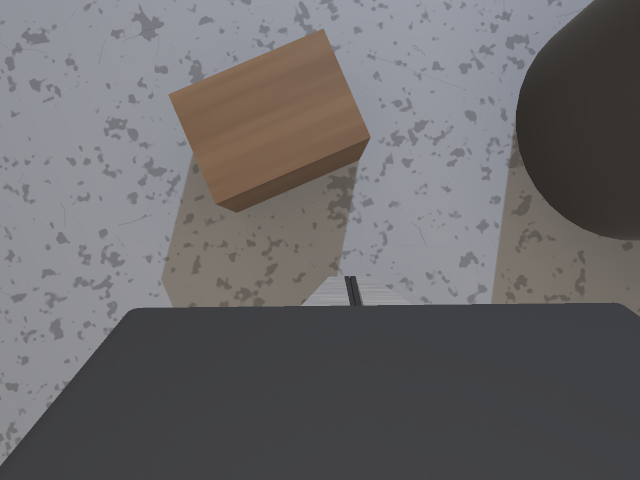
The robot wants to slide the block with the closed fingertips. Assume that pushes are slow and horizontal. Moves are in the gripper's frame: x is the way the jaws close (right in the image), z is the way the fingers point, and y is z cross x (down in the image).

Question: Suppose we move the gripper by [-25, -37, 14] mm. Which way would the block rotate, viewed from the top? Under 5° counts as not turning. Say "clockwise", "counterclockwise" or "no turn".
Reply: clockwise
